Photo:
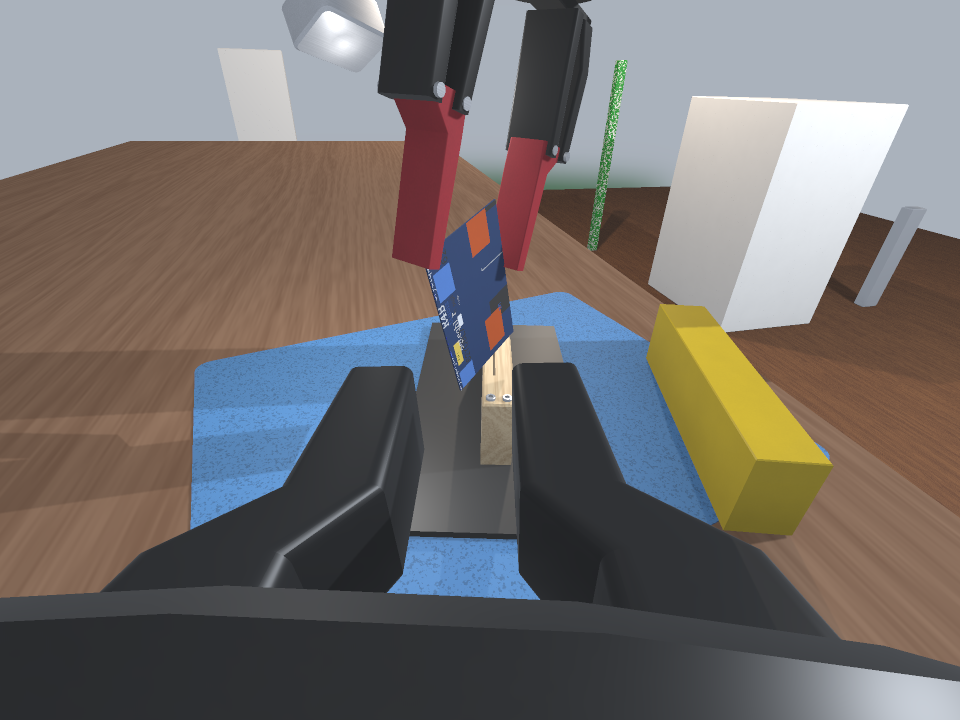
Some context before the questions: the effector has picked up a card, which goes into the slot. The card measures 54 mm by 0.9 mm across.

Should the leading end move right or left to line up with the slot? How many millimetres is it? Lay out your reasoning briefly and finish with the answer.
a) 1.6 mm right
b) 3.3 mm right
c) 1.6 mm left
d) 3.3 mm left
Leading end at (488, 359), slot at (493, 351)
Gap along the axis ≈ 7.8 mm
Pushed straight in, it lands at (487, 370)
Its miss has a component of 5.3 px left
Scale that way ≈ 1.63 px/mm
Offset = 5.3 / 1.63 = 3.3 mm
Answer: b

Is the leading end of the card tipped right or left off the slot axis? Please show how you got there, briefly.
Leading end at (488, 359)
50 mm back along its center line: (474, 290)
If it were straight, that would be at (491, 278)
The difference has a component of 16.1 px left
At about 1.94 px/mm, that's 16.1 / 1.94 = 8.3 mm
Its upper end leans asin(8.3 / 50) = 10° that way, so its leading end points right
Answer: Right

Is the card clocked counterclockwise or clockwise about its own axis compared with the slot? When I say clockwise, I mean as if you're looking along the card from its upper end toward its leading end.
Clockwise

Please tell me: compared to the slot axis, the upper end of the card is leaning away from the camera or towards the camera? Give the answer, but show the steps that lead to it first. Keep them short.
If it were straight, the card would be seen about 58° from end-on
It's seen about 45° from end-on
Its upper end leans 58 - 45 = 13° towards the camera, so its leading end points away from the camera
Answer: Towards

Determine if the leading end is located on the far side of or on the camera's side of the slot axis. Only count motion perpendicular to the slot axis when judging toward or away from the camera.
Camera's side

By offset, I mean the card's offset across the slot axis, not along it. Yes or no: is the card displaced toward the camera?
Yes

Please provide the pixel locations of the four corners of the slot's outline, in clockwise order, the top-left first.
(492, 332), (494, 332), (495, 374), (493, 374)

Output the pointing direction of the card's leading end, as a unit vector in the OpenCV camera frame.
[0.15, 0.70, 0.70]

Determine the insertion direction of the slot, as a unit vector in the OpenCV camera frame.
[-0.02, 0.85, 0.53]
